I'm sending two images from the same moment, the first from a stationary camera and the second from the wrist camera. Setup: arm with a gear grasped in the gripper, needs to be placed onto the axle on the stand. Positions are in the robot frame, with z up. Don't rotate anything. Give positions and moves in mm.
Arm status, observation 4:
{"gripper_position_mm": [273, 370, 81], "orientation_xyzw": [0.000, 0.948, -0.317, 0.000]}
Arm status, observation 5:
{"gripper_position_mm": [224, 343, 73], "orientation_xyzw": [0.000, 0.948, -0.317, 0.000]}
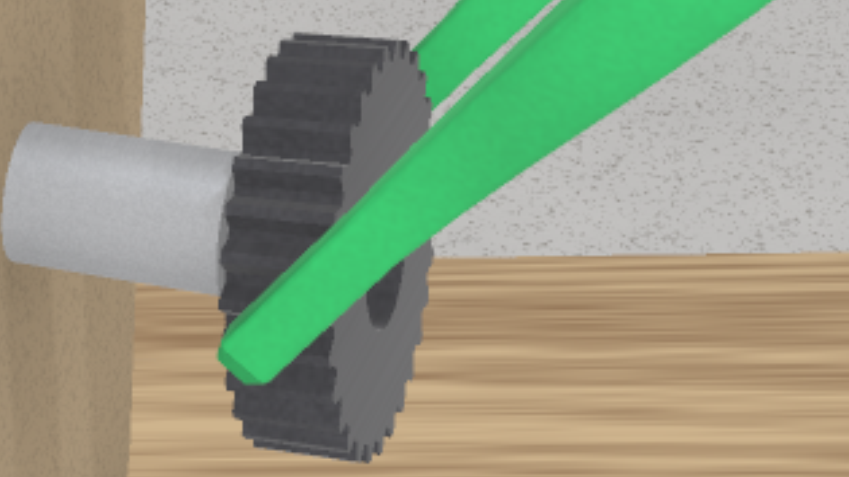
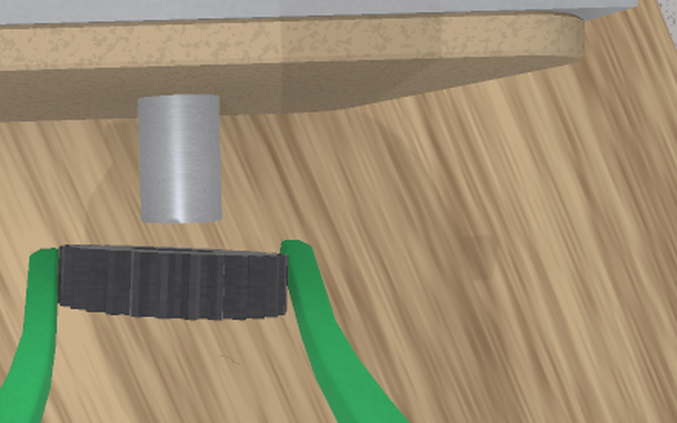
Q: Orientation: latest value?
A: [0.000, 0.948, -0.317, 0.000]
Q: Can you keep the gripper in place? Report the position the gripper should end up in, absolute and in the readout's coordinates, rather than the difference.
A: [224, 343, 73]
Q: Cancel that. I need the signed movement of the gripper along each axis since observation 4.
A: [-49, -27, -8]
